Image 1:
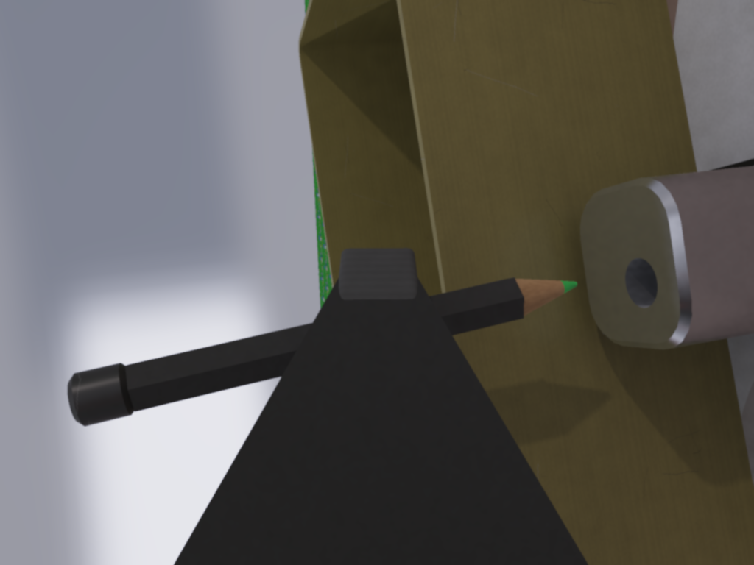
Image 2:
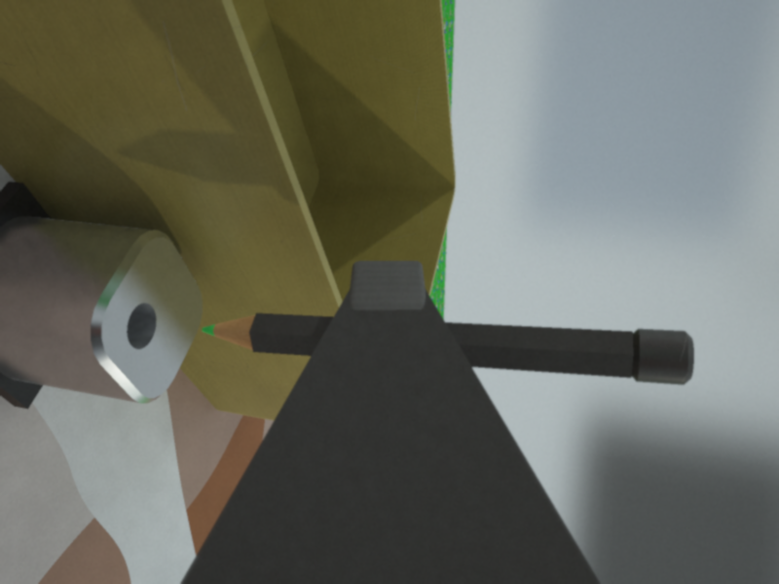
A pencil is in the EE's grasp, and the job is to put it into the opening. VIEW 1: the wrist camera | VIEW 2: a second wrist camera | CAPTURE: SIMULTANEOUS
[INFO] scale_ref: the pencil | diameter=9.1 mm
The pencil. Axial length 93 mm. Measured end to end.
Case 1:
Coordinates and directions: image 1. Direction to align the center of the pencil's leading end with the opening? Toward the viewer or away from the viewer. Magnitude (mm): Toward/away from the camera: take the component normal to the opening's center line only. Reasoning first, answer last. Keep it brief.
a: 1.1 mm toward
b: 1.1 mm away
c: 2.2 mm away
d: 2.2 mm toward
Image 1: leading end at (576,283), opening at (640,282)
Image 2: leading end at (203,329), opening at (142,326)
Let g be the gap along the axis, d the offset away from image 1's camera, and s the offset downward in image 1
s ≈ -1.7 mm
In image 1 it looks 11.6 mm out along the axis: 0.81 g + 0.58 d = 11.6
In image 2 it looks -1.2 mm across the axis (down is positive): -0.9 d - 0.44 s = -1.2
Solving: g = 12.8 mm, d = 2.2 mm
=> d
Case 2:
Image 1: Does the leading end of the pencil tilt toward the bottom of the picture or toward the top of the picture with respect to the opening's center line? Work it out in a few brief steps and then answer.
Leading end at (576,283)
50 mm back along its center line: (327,341)
If it were straight, that would be at (325,320)
The difference has a component of 21.3 px toward the bottom of the picture
At about 5.62 px/mm, that's 21.3 / 5.62 = 3.8 mm
Its rear end leans asin(3.8 / 50) = 4° that way, so its leading end points toward the top of the picture
=> up
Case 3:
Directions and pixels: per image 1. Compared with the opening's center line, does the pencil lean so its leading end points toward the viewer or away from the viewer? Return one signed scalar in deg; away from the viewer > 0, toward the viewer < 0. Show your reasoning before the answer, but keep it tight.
Leading end at (576,283)
50 mm back along its center line: (327,341)
If it were straight, that would be at (325,320)
The difference has a component of 2.2 px away from the viewer
At about 0.94 px/mm, that's 2.2 / 0.94 = 2.3 mm
Its rear end leans asin(2.3 / 50) = 3° that way, so its leading end points toward the viewer
=> -3
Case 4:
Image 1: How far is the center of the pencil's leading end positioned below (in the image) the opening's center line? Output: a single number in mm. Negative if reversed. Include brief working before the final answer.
Leading end at (576,283), opening at (640,282)
Gap along the axis ≈ 12.8 mm
Pushed straight in, it lands at (632,275)
Its miss has a component of 8.5 px toward the top of the picture
Scale that way ≈ 5.04 px/mm
Offset = 8.5 / 5.04 = 1.7 mm
=> -1.7
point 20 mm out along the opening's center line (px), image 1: (549,296)
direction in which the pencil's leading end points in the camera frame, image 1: [0.96, -0.21, 0.21]
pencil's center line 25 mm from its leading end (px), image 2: (313,336)
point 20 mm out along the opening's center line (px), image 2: (227,338)
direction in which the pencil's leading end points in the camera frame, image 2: [-0.96, -0.03, 0.29]
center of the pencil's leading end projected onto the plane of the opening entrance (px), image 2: (150,321)
